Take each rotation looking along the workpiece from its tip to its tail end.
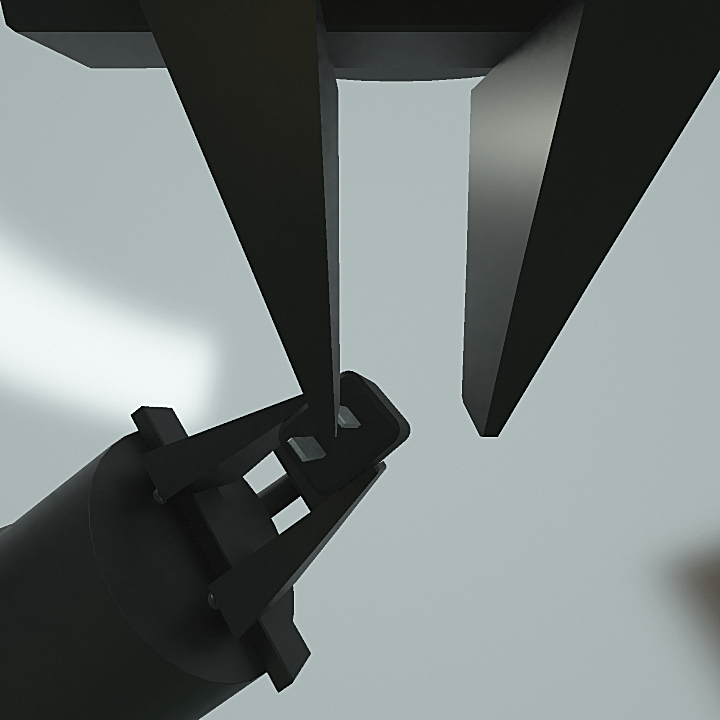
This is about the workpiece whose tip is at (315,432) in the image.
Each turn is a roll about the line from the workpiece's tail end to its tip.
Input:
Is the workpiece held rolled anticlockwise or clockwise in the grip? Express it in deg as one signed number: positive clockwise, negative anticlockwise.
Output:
-4
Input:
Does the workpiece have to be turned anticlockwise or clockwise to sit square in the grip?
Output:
Clockwise
